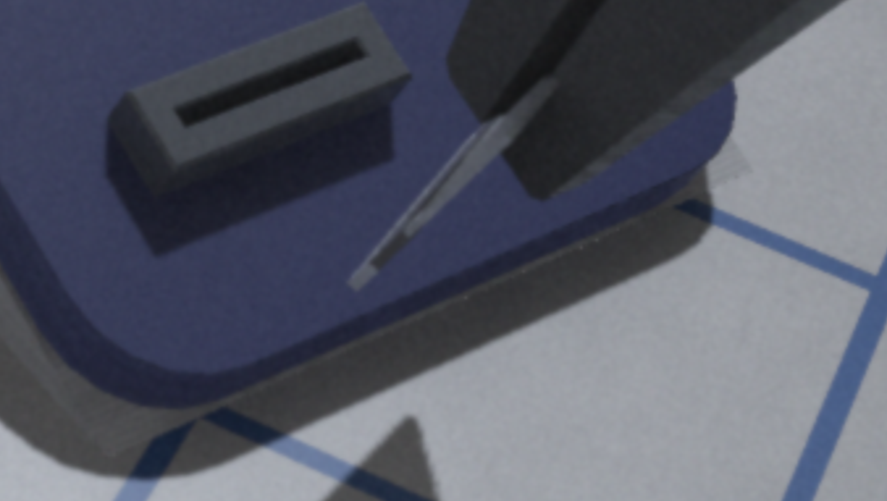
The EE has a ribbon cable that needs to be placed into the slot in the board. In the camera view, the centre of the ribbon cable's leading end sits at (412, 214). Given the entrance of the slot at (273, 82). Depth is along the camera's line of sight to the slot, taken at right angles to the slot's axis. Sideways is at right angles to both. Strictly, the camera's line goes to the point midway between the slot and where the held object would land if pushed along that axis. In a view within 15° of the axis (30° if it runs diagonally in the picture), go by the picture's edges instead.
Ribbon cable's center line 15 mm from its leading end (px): (496, 133)
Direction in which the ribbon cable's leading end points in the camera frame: [-0.35, 0.46, 0.82]
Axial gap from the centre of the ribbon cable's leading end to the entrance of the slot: 5.4 mm
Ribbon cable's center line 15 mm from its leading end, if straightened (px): (491, 127)
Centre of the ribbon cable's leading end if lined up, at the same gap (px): (298, 50)
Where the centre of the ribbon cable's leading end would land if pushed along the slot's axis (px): (385, 244)
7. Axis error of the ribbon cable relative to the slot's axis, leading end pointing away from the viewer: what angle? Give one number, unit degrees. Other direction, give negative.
+1
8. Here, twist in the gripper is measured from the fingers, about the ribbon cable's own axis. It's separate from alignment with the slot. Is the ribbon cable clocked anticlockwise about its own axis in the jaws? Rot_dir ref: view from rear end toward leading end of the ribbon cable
Yes
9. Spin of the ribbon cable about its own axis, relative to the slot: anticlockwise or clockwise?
Anticlockwise
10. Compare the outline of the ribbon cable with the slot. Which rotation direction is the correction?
Clockwise
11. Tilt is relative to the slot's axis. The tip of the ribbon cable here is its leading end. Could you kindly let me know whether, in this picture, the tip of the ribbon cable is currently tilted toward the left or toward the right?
The tip is tilted toward the left.
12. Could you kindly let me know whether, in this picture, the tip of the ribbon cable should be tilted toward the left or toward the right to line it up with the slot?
The tip should be tilted toward the right.
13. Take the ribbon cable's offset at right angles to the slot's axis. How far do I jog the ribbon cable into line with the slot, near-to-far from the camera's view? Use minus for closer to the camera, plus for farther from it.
+5.7 mm
